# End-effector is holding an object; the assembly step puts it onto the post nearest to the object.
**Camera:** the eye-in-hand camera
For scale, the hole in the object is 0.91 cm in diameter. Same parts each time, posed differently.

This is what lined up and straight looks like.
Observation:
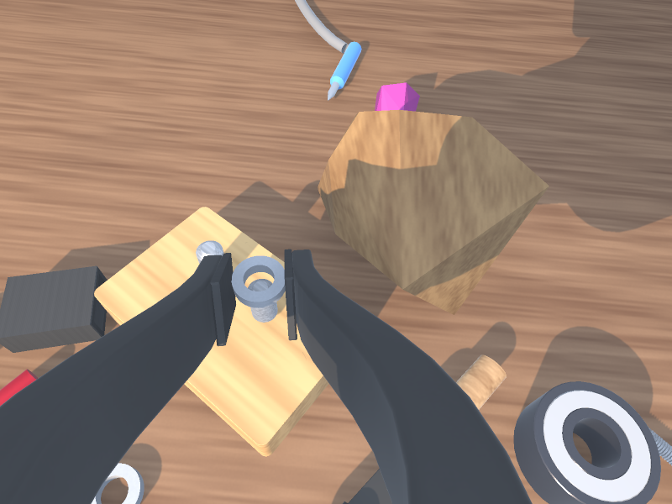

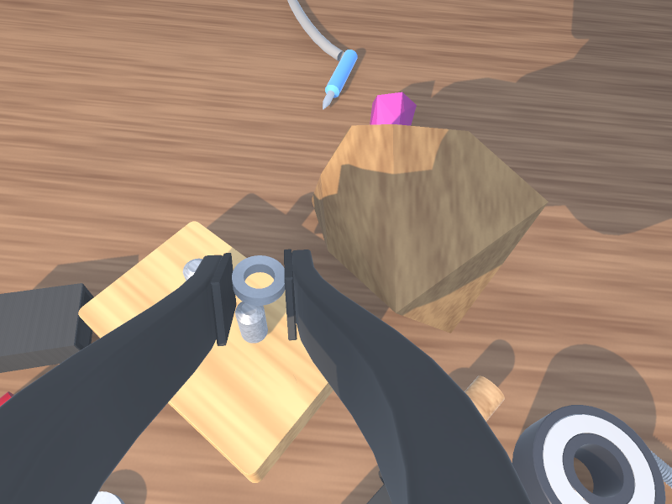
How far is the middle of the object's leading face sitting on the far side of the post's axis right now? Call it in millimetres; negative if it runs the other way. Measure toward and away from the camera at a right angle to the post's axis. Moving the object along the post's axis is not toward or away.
+7
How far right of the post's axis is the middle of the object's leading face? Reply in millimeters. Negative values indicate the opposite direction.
+4

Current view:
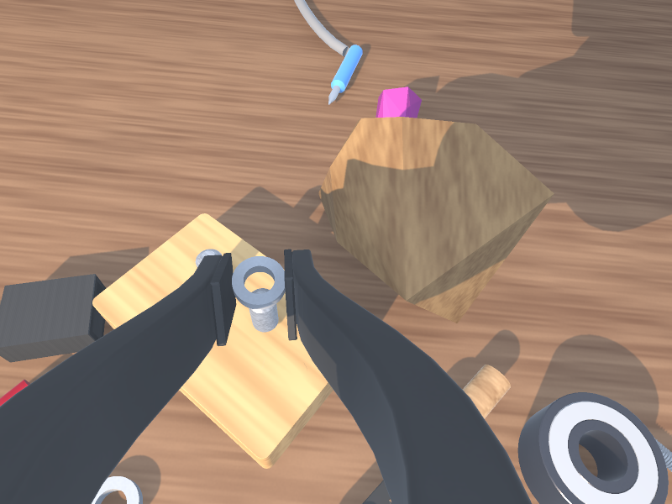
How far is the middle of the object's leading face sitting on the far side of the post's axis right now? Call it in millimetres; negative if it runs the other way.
+4

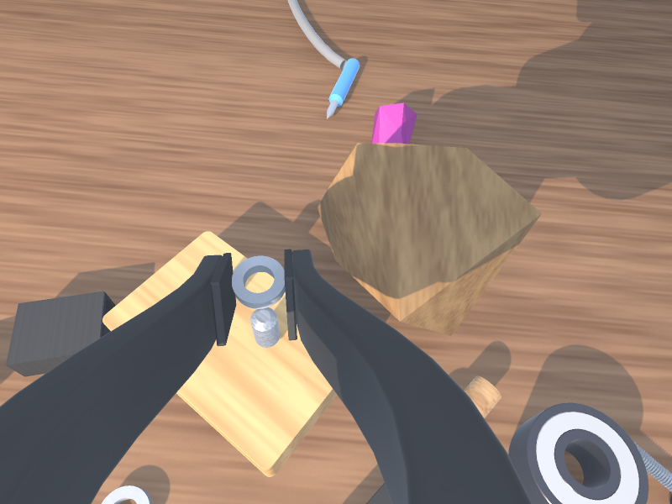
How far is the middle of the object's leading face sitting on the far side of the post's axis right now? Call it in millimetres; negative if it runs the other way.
+5
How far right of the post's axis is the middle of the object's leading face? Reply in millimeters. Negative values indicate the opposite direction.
+1

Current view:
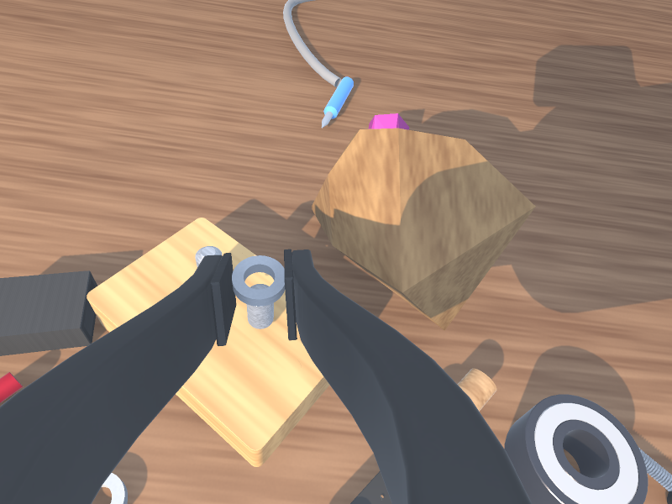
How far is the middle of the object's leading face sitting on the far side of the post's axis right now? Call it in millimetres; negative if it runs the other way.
0
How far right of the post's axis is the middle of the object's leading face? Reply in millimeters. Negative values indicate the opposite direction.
0

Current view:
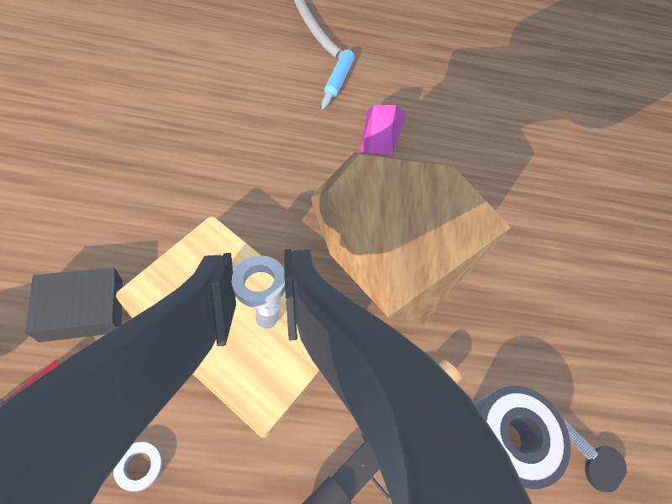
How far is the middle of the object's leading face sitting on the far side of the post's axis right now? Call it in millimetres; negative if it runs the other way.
-5
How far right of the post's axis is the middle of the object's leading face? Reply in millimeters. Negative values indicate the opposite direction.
-3

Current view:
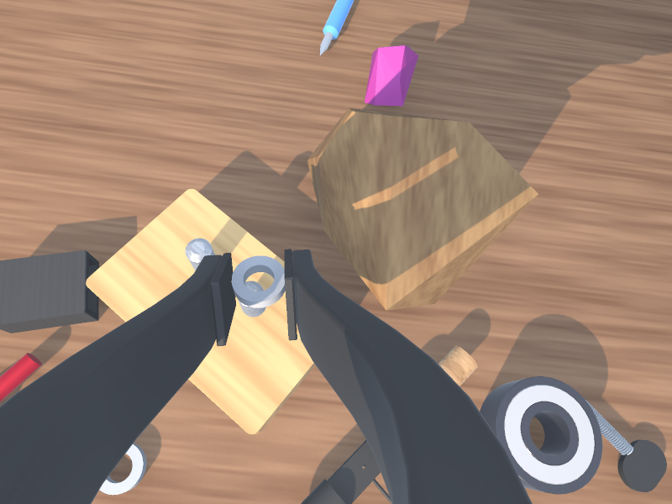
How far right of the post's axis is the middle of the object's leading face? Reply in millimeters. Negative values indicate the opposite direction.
+3

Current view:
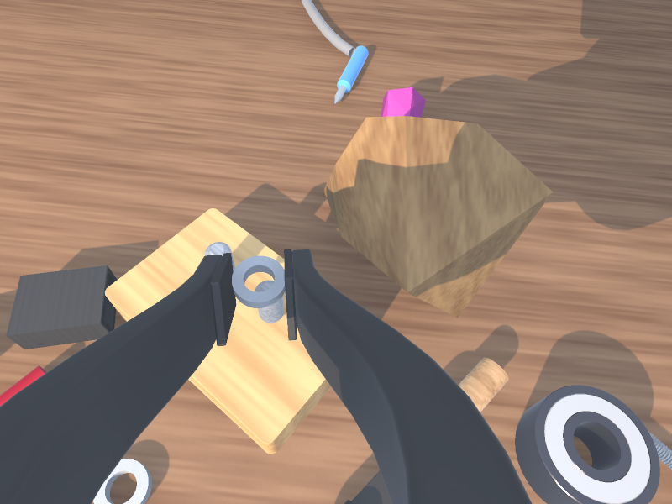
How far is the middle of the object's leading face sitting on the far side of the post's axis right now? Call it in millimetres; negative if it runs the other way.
-1
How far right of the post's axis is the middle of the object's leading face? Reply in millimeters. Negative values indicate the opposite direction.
-2
